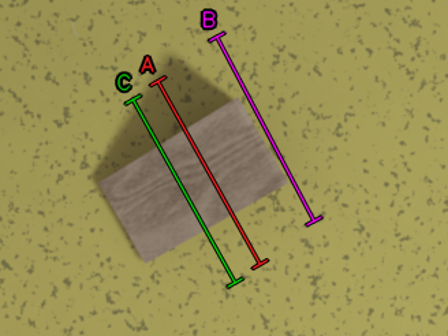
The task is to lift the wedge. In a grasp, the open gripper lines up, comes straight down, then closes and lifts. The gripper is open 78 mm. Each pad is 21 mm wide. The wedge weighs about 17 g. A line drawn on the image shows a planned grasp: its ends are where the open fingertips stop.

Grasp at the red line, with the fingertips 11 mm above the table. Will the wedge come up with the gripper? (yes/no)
yes
